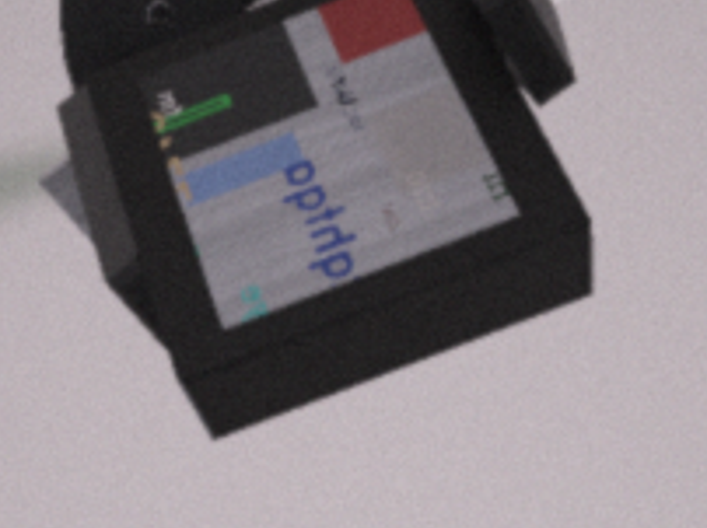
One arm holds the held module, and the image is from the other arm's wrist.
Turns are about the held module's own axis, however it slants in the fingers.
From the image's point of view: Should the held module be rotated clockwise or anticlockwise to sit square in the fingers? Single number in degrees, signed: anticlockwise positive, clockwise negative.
17
